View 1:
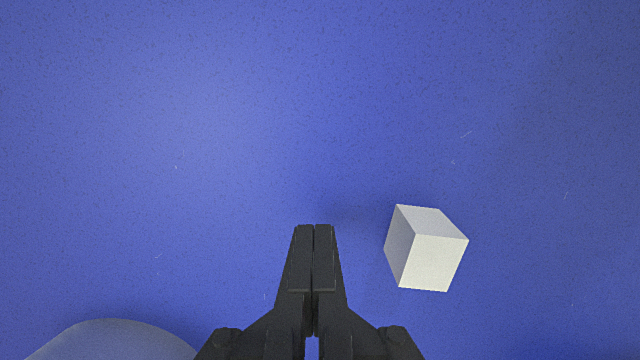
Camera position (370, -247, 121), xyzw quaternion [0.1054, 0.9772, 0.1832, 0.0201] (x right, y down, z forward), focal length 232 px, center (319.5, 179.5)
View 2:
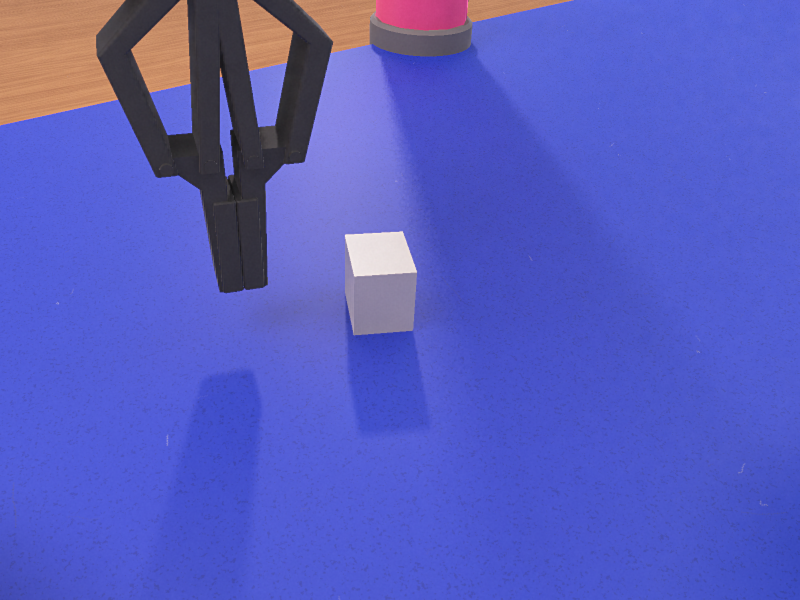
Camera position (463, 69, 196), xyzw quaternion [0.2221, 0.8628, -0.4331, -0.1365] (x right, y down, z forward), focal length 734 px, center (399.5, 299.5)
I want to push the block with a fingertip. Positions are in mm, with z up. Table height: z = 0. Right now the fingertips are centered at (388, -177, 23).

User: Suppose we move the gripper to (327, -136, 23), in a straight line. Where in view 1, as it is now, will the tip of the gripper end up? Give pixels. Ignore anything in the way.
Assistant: (439, 284)

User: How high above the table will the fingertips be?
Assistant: 23 mm

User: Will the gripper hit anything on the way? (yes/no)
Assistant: yes

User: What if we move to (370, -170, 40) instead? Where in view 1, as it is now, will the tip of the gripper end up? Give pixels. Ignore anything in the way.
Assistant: (356, 272)
